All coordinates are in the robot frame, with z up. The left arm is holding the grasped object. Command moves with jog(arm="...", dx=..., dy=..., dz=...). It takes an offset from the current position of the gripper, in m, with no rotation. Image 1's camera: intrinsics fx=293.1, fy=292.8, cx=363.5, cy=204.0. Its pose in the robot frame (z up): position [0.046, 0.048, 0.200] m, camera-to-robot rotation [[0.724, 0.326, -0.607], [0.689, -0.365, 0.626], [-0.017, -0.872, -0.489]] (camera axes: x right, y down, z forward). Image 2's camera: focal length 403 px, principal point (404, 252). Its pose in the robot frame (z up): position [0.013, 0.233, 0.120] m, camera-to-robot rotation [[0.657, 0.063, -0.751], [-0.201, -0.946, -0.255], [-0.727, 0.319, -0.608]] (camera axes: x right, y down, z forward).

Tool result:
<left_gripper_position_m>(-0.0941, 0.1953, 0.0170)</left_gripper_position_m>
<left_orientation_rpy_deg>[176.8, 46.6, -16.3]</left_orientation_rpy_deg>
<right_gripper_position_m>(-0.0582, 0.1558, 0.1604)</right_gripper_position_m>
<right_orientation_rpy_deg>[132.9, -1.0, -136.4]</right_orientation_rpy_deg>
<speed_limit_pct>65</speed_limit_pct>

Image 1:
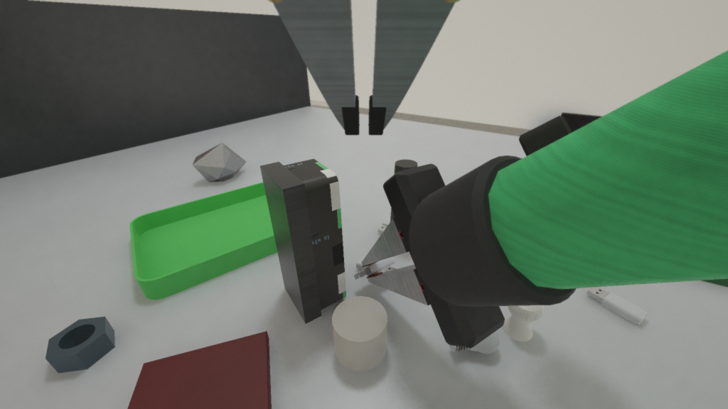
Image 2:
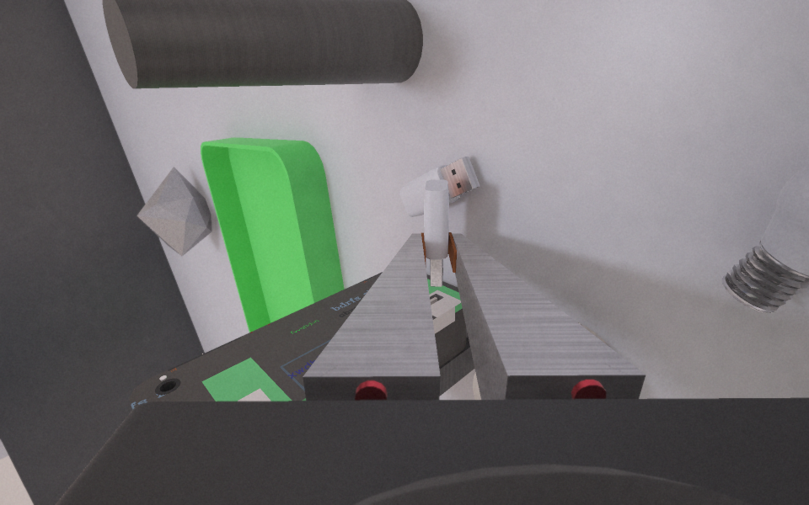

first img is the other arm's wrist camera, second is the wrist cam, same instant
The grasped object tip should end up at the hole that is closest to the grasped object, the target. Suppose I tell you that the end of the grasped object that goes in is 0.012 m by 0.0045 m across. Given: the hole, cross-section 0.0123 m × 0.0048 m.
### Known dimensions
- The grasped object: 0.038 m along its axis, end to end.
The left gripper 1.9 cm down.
jog(arm="left", dx=0.0000, dy=0.0000, dz=-0.0190)
